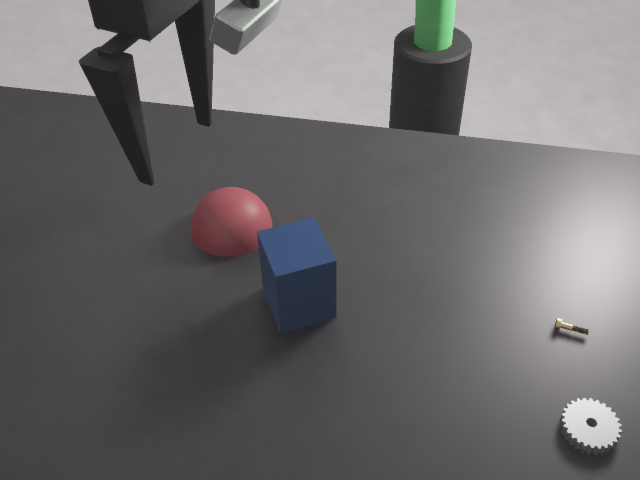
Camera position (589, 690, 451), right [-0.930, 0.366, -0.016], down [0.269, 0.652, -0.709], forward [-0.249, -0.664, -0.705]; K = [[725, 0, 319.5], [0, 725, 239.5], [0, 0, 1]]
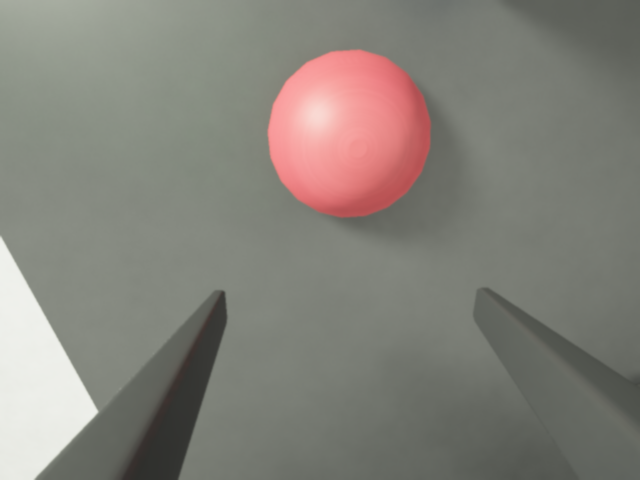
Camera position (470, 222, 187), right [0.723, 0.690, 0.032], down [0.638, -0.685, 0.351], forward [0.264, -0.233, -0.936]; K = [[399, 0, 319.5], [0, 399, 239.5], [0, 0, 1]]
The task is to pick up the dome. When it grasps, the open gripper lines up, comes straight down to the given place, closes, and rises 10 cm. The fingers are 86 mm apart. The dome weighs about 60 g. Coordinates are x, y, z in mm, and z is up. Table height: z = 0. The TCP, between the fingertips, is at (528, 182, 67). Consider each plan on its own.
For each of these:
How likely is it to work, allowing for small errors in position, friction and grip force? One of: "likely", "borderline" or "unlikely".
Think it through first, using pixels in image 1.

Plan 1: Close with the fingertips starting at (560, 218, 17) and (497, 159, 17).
Open fingertips: (159, 230) and (211, 172)
Their height above the table: 17 mm
Way in: clear.
Between the pads: nothing. They close 6 mm to the side of it.
Answer: unlikely

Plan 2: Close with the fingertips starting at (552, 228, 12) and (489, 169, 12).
Open fingertips: (172, 239) and (223, 180)
Their height above the table: 12 mm
Way in: clear.
The fingers overlap it by 14 mm from their tips.
They meet a corner or a slope.
That's too steep for friction to hold.
Answer: unlikely
